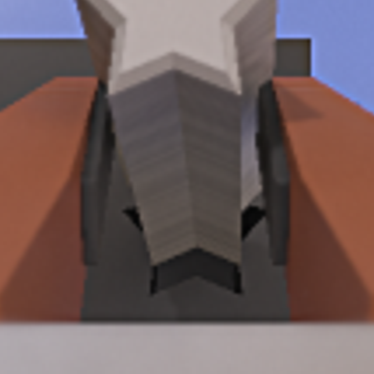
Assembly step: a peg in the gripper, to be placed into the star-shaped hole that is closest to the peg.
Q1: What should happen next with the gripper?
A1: Swing the peg's rear end 2 deg right, pivoting on its lower end. Move the peg 2 mm toward the bottom of the picture. Then slide it straight in.
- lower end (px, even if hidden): [196, 209]
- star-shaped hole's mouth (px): [196, 233]
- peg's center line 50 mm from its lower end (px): [184, 101]
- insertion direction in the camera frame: [0.00, 0.30, 0.95]
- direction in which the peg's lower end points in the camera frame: [0.04, 0.31, 0.95]
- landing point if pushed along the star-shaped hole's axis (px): [196, 221]
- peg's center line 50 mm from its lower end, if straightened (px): [200, 107]
